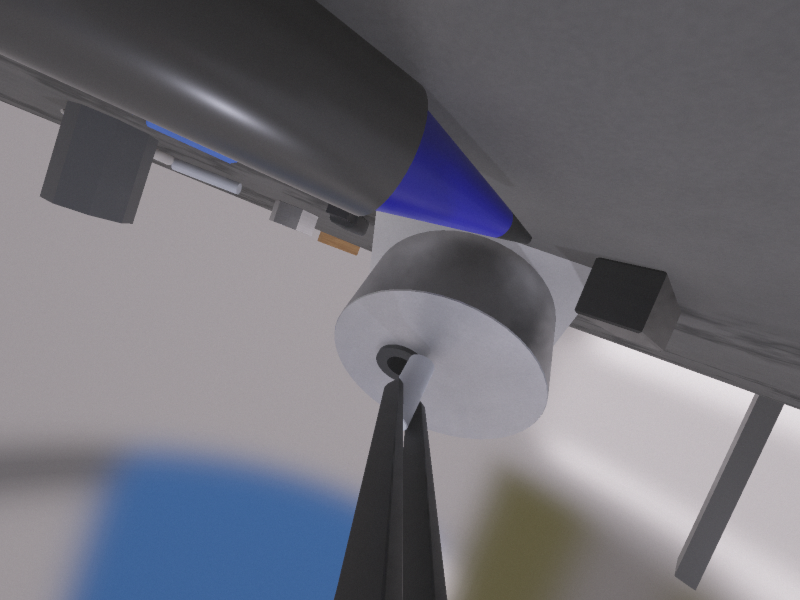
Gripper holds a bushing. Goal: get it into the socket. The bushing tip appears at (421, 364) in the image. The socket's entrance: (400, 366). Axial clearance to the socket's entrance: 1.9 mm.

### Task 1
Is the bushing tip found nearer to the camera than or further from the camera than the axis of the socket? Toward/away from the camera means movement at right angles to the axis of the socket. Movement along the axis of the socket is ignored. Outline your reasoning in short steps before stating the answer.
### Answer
Tip at (421, 364), socket at (400, 366)
Gap along the axis ≈ 1.9 mm
Pushed straight in, it lands at (423, 359)
Its miss has a component of 16.3 px nearer to the camera
Scale that way ≈ 1.71 px/mm
Offset = 16.3 / 1.71 = 9.5 mm
So: nearer
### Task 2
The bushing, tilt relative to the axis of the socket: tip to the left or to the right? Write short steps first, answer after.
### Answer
Tip at (421, 364)
10 mm back along its center line: (409, 388)
If it were straight, that would be at (411, 389)
The difference has a component of 1.7 px to the left
At about 3.32 px/mm, that's 1.7 / 3.32 = 0.5 mm
Its rear end leans asin(0.5 / 10) = 3° that way, so its tip points to the right
So: right
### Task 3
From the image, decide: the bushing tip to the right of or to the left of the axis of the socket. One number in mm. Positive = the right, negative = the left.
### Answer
6.0
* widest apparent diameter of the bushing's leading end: 28 px
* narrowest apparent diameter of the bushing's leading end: 16 px
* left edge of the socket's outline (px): (387, 360)
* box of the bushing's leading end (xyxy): [409, 354, 434, 373]
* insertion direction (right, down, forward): [0.37, -0.63, 0.68]
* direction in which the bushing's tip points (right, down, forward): [0.41, -0.60, 0.69]
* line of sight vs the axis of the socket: 56°
